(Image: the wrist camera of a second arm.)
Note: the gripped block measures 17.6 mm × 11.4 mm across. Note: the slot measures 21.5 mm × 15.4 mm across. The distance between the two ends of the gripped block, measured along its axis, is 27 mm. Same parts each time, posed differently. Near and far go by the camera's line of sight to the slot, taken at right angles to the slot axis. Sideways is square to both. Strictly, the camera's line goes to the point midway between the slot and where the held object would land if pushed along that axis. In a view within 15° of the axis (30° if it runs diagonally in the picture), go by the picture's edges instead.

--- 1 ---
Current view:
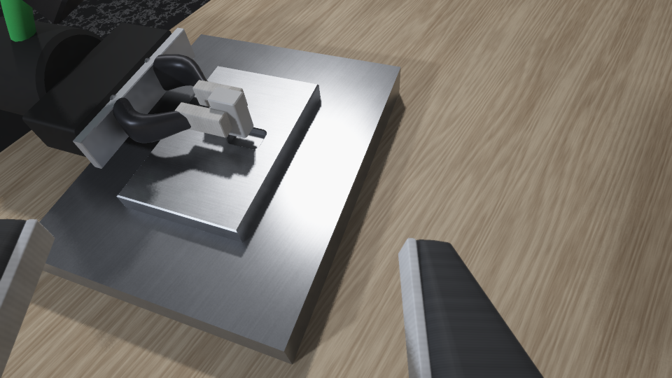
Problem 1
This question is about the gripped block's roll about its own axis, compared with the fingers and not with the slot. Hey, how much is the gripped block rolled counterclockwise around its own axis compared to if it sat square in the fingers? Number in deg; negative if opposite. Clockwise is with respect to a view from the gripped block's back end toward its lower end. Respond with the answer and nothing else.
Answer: 0
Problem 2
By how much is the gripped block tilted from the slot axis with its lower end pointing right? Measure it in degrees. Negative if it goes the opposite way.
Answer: 0
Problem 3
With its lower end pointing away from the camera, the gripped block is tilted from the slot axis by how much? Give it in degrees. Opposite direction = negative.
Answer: 0

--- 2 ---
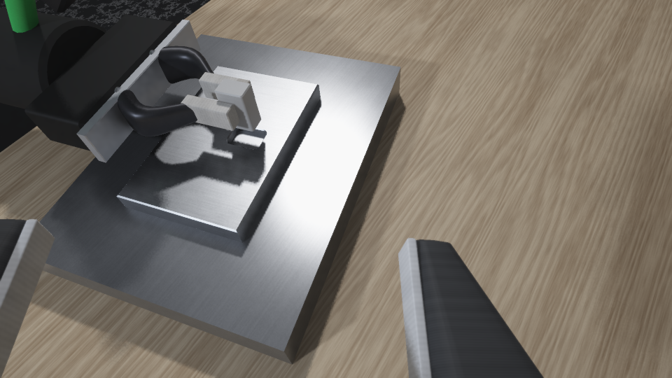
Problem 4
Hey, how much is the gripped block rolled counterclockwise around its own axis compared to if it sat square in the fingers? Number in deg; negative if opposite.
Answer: 0
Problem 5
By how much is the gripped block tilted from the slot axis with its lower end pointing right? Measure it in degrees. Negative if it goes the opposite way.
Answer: 0
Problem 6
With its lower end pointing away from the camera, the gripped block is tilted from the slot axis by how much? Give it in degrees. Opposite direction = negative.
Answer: 0

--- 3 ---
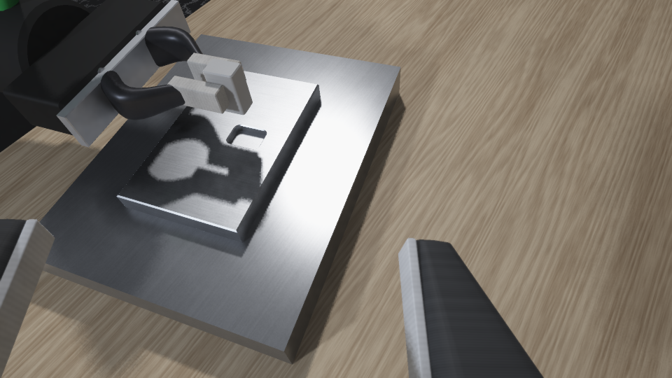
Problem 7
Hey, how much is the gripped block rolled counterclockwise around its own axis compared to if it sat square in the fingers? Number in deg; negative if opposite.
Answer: 0
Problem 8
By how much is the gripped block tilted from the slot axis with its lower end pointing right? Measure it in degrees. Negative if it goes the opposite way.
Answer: 0
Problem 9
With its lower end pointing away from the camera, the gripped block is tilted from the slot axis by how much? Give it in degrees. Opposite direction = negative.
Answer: 0

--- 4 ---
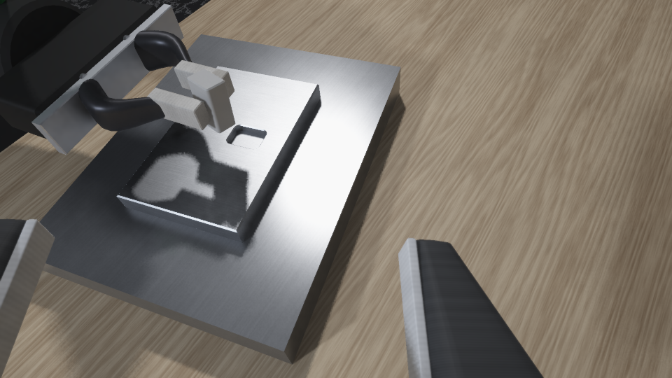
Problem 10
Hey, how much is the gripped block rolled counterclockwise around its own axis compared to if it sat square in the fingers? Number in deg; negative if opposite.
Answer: -19
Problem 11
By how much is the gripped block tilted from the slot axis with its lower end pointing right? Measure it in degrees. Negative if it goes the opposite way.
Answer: -5
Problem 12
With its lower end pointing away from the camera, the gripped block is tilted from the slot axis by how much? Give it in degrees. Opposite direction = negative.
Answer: -6

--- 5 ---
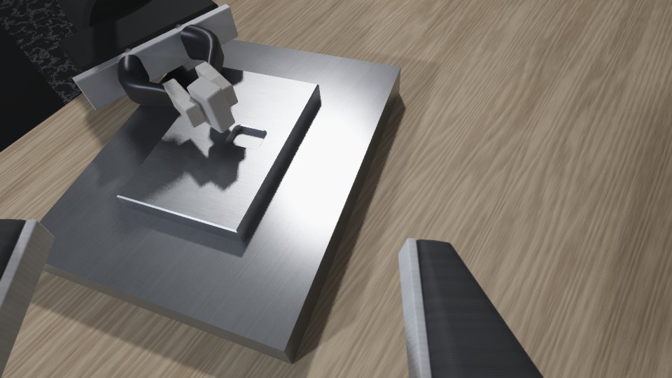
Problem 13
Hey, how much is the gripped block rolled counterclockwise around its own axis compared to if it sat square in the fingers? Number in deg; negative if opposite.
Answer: 10
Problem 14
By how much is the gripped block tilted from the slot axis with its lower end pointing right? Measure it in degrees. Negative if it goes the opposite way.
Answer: 1
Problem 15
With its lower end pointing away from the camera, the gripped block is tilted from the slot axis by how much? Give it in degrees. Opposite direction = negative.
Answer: 1

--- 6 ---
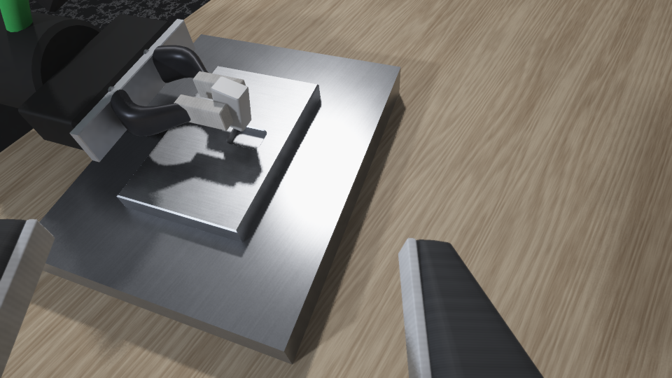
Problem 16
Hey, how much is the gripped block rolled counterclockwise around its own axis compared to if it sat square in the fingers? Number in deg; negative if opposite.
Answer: -3
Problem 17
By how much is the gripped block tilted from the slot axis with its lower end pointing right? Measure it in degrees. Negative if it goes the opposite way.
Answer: -8
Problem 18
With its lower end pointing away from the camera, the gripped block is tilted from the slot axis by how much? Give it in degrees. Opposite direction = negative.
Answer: 8

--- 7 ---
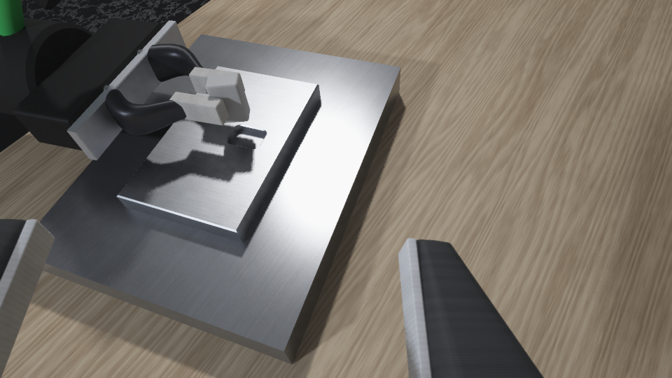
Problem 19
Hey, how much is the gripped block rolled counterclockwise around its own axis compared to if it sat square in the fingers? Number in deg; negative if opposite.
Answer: 19
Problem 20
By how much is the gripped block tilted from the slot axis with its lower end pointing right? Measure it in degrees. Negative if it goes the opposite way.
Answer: -1
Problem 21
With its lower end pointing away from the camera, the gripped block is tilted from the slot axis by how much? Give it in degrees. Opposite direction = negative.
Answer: -2

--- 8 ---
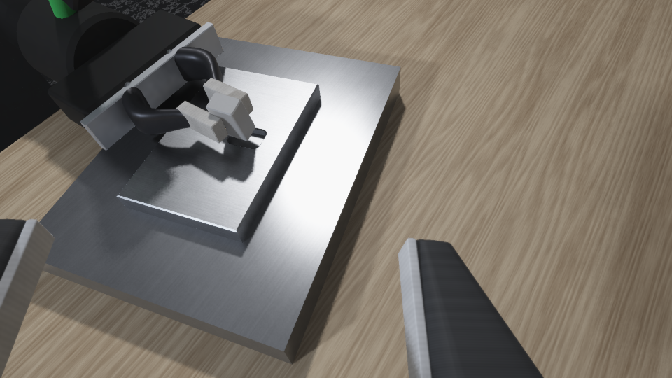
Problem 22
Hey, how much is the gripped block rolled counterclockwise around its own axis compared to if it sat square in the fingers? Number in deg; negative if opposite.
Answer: 11
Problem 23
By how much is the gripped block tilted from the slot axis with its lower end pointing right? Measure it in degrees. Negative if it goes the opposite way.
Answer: 7
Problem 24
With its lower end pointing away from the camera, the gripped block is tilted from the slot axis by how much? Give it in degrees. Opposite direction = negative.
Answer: 8
